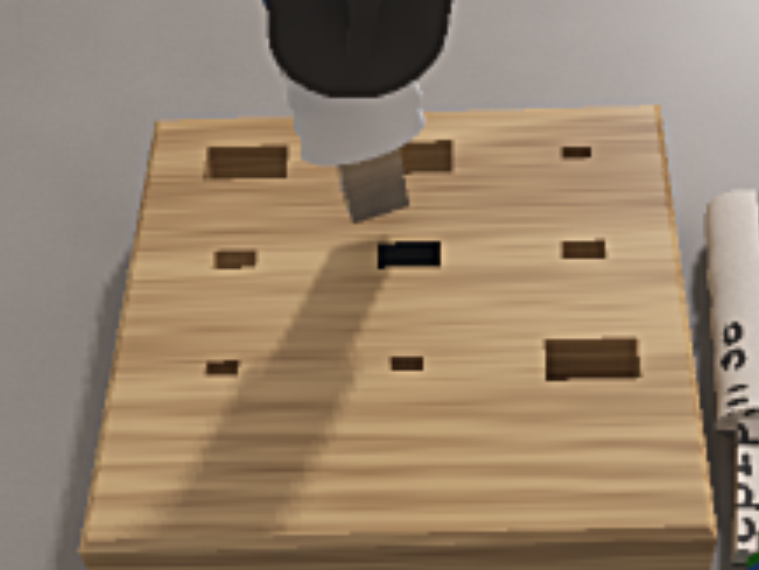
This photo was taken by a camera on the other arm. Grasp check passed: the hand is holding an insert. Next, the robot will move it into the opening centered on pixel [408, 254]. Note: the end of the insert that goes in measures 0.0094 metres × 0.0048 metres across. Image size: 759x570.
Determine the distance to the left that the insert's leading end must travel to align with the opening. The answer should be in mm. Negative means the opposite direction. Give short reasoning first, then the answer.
Bottom at (377, 205), opening at (408, 254)
Gap along the axis ≈ 3.9 mm
Pushed straight in, it lands at (379, 222)
Its miss has a component of 25.9 px to the left
Scale that way ≈ 6.34 px/mm
Offset = 25.9 / 6.34 = 4.1 mm
Answer: -4.1

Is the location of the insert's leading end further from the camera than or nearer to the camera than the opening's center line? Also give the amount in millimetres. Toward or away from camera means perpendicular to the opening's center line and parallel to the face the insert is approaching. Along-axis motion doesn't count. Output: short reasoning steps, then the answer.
Bottom at (377, 205), opening at (408, 254)
Gap along the axis ≈ 3.9 mm
Pushed straight in, it lands at (379, 222)
Its miss has a component of 35.6 px further from the camera
Scale that way ≈ 4.79 px/mm
Offset = 35.6 / 4.79 = 7.4 mm
Answer: 7.4 mm further

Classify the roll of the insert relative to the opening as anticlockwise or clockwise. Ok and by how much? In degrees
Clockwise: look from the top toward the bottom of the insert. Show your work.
Across its bottom, its midline runs from (350, 214) to (403, 197)
Matched to the opening, that would run from (349, 207) to (405, 203)
So it's rolled about 19° anticlockwise
Answer: 19° anticlockwise

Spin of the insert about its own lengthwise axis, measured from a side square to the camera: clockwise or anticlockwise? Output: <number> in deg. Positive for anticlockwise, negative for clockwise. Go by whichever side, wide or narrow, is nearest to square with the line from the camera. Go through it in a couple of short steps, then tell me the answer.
Across its bottom, its midline runs from (350, 214) to (403, 197)
Square to the camera, that would run from (349, 211) to (404, 199)
So it's rolled about 8° anticlockwise
Answer: 8

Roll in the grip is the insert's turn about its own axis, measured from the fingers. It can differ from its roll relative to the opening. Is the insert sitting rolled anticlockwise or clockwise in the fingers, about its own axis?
anticlockwise

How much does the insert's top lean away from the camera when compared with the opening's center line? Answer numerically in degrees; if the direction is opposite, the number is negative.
0

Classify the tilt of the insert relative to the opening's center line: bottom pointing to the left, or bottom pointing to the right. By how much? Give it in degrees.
3° right

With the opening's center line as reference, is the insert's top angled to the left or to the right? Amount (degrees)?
3° left

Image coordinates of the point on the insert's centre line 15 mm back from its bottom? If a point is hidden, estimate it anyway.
(363, 138)

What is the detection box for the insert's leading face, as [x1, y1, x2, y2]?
[346, 187, 408, 224]

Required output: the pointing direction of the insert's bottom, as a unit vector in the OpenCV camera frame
[0.10, 0.61, 0.79]

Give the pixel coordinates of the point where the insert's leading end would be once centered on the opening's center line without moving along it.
(407, 238)

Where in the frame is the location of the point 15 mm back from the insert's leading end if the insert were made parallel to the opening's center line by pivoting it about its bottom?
(368, 137)
